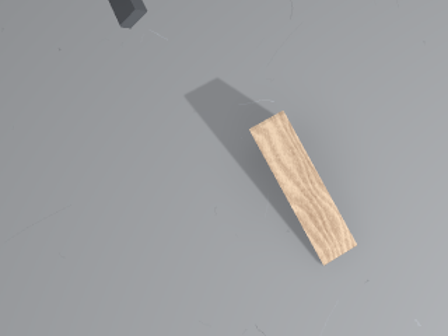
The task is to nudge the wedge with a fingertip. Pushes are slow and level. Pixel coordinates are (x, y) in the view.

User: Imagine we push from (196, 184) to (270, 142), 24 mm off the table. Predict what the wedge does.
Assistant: It slides, and turns clockwise by about 15° (seen from above).
